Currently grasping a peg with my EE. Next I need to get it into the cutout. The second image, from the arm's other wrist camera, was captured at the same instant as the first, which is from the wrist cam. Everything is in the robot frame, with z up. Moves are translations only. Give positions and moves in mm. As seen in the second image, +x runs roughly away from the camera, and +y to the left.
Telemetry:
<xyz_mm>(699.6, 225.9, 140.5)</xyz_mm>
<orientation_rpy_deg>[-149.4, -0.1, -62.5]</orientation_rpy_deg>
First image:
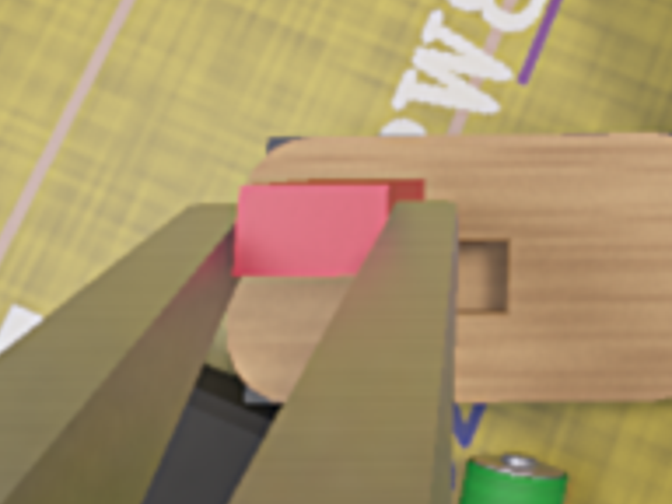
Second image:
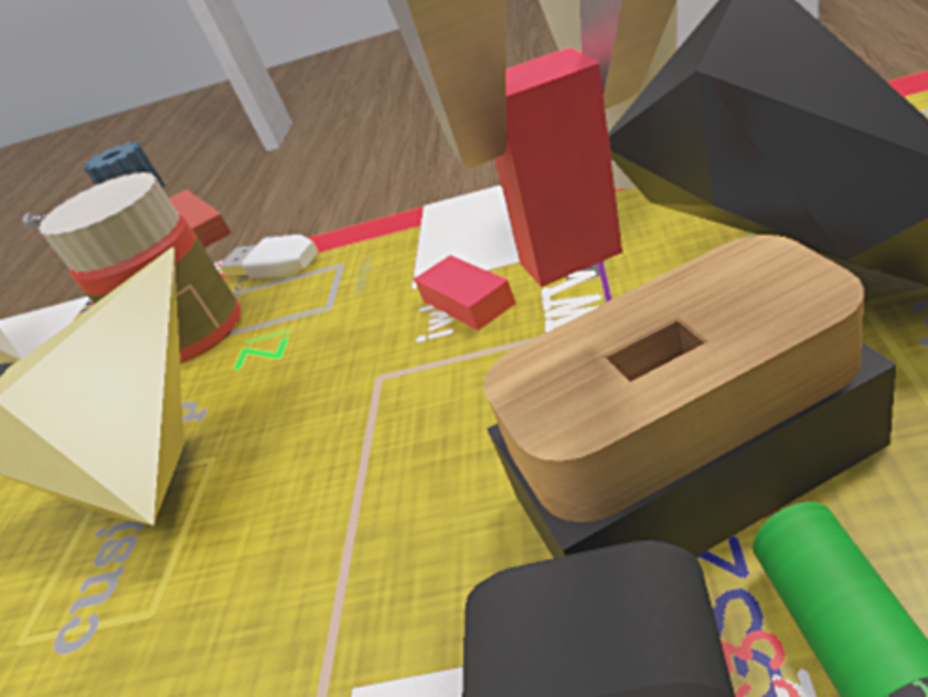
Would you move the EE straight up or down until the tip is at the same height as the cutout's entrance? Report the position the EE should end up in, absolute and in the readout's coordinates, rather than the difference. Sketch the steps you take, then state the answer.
Now at (699.6, 225.9, 140.5)
Move by (0.0, 0.0, -17.9)
x: 699.6 + 0.0 = 699.6
y: 225.9 + 0.0 = 225.9
z: 140.5 - 17.9 = 122.6
Answer: (699.6, 225.9, 122.6)
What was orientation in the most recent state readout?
[-149.4, -0.1, -62.5]
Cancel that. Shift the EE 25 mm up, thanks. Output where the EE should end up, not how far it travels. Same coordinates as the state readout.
(699.6, 225.9, 165.5)
